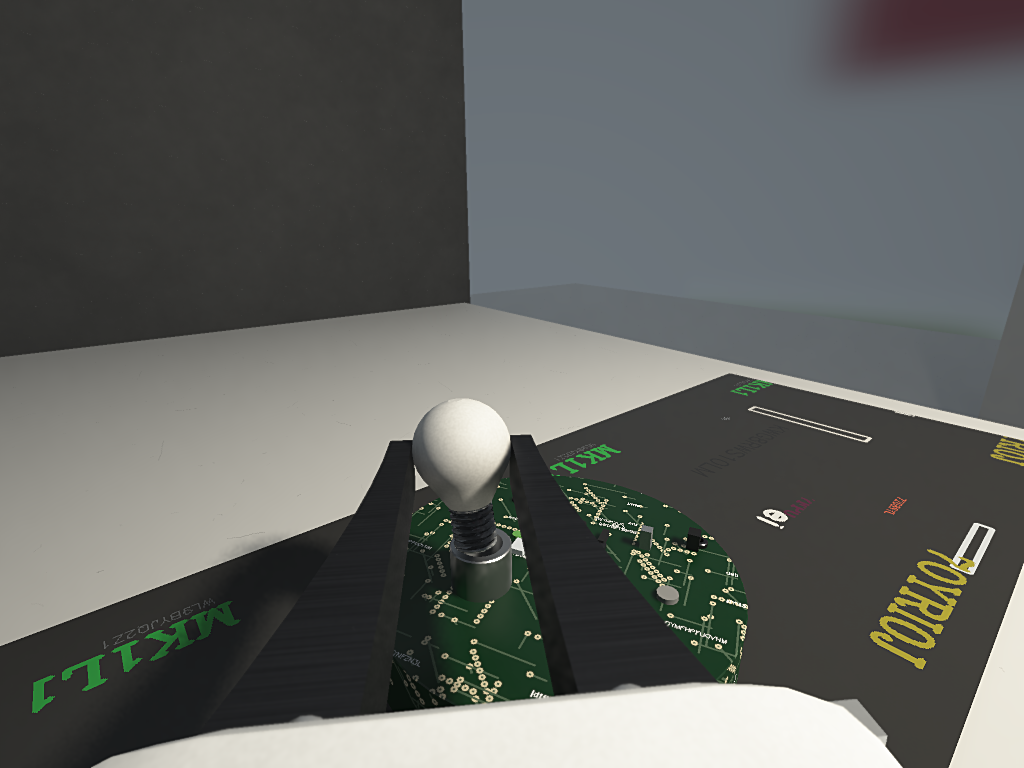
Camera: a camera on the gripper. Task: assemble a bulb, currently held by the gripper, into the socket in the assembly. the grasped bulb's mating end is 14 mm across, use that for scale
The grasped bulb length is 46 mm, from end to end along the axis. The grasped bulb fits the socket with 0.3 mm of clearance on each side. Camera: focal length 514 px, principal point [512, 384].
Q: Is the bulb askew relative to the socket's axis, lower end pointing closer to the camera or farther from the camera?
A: closer
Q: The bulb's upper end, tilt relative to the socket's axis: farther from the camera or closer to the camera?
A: farther
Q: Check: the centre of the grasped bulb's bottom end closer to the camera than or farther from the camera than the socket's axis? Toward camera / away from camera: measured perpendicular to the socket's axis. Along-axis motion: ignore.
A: closer
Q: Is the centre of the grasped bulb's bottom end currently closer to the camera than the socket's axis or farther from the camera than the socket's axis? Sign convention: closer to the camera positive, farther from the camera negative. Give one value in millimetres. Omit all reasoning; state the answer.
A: +5.3
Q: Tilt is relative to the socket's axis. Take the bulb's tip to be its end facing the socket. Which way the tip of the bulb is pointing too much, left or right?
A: It points too much to the right.
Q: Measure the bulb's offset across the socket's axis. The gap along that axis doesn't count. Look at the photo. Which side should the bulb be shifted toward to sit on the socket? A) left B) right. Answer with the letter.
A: B
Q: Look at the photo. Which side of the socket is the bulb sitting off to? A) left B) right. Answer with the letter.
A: A
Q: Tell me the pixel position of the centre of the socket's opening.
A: [480, 542]
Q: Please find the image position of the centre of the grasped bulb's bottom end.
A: [476, 543]
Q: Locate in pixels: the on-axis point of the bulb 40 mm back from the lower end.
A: [457, 420]
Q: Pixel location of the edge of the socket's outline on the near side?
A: [481, 556]
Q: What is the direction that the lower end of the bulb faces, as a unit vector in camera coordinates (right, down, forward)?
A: [0.12, 0.98, 0.18]
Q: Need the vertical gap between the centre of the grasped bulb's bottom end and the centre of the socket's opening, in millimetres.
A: 3.7 mm
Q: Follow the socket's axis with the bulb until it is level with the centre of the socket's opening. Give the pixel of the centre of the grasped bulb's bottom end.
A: [476, 553]
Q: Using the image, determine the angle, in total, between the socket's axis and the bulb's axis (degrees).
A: 10°
